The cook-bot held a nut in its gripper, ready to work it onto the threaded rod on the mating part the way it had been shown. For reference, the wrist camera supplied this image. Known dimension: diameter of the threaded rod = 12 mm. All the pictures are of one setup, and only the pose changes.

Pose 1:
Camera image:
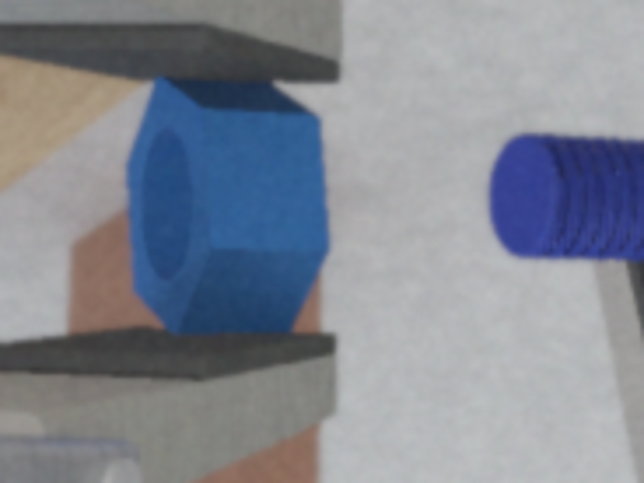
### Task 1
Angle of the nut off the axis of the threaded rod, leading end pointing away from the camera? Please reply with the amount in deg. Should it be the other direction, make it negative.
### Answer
-2
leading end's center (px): (281, 207)

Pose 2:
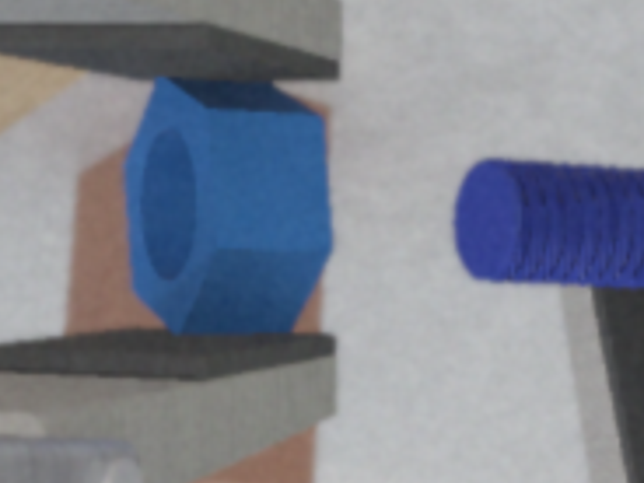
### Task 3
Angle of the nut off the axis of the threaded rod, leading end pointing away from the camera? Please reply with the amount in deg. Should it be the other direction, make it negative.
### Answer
0
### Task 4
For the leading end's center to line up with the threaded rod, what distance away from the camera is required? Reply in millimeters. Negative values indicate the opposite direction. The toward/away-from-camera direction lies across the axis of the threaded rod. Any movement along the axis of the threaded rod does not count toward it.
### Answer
2.1
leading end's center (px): (282, 207)

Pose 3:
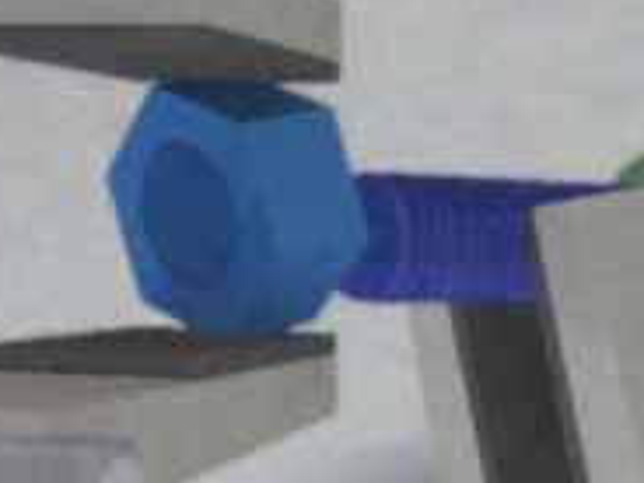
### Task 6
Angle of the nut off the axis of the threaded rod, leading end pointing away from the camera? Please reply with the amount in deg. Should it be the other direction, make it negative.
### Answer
2
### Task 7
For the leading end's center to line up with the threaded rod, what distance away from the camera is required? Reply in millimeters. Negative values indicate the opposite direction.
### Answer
-2.8
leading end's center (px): (282, 196)

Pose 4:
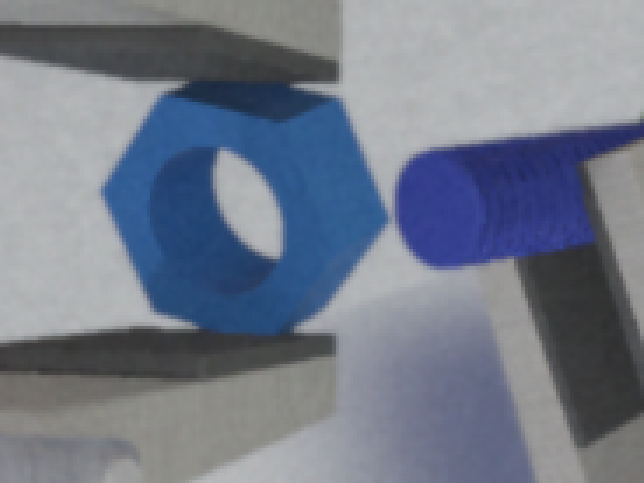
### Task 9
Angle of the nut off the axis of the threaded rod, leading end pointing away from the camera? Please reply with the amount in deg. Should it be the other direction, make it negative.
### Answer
17
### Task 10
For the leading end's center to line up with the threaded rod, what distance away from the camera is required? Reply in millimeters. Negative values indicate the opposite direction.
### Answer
0.5
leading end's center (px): (278, 189)

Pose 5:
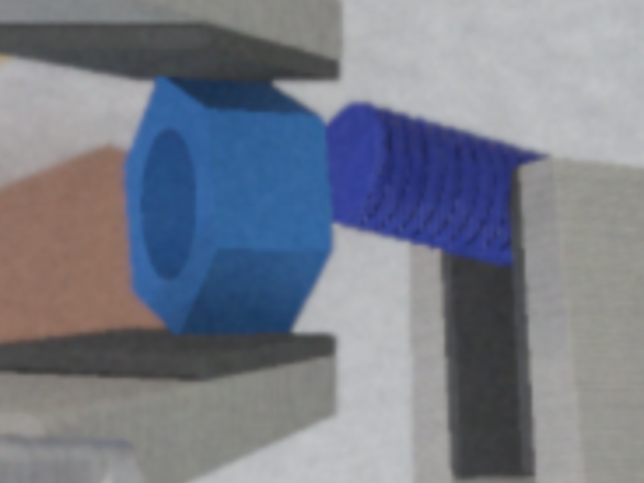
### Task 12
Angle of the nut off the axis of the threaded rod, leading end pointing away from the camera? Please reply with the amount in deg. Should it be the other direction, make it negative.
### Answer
-3
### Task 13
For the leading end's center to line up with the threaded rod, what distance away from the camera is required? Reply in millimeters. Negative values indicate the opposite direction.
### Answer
8.0
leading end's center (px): (282, 207)

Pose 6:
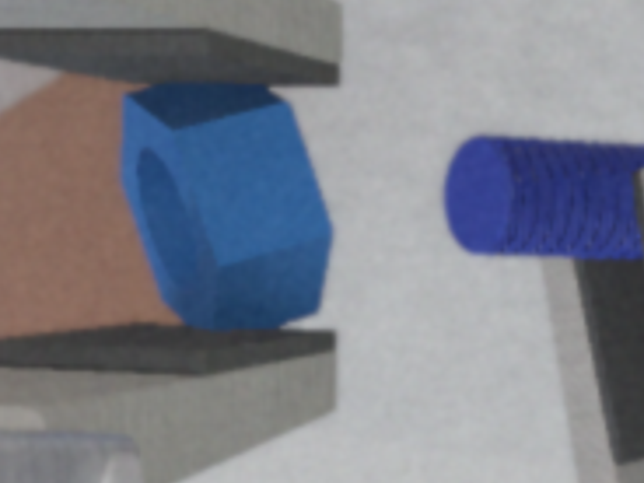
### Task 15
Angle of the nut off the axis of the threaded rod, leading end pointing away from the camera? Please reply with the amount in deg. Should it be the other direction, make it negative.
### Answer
-7
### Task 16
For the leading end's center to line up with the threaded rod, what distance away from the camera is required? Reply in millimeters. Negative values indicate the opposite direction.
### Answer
6.7
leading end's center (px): (280, 189)

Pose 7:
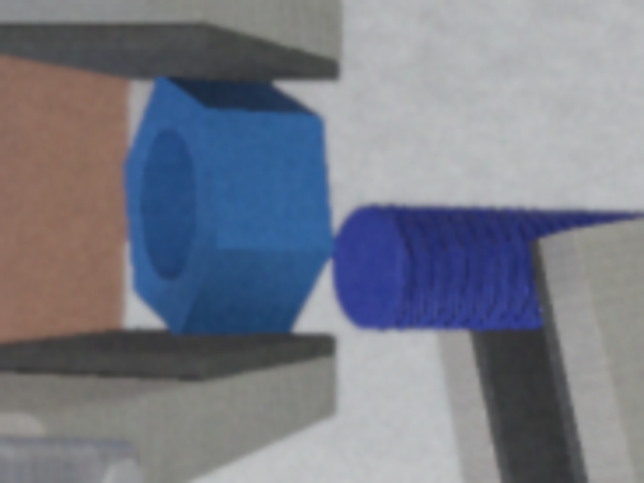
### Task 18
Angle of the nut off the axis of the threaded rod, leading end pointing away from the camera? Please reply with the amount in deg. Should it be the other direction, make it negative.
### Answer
-6
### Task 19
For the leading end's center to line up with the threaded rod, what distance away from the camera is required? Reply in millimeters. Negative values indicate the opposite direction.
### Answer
3.6
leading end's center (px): (282, 207)

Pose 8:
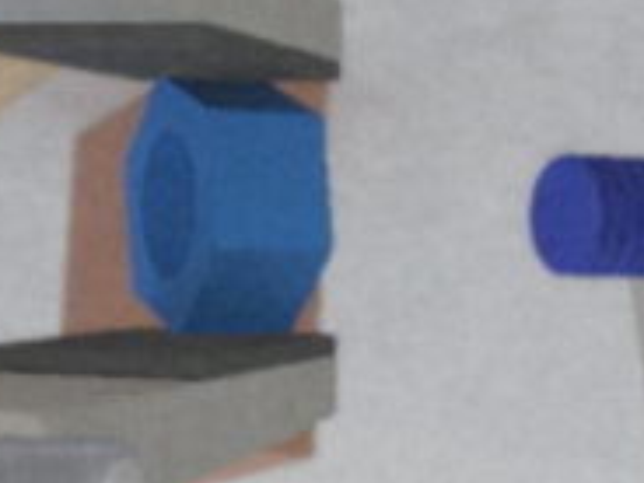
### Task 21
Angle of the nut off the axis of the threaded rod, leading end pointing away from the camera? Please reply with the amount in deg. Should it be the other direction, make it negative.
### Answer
0
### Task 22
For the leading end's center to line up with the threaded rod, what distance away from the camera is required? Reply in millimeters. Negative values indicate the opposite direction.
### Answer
0.0
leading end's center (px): (282, 207)
